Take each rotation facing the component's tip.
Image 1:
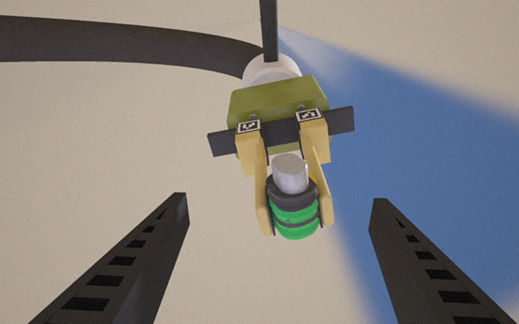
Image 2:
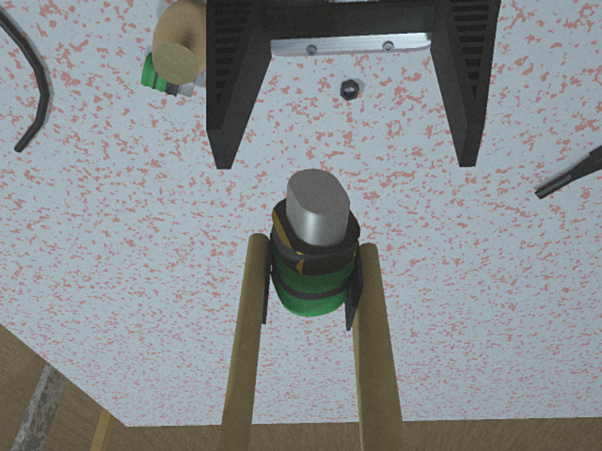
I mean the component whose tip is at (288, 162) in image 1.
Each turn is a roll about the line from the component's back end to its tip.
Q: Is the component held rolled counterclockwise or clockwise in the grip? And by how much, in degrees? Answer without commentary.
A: 20° counterclockwise
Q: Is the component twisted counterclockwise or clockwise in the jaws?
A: counterclockwise
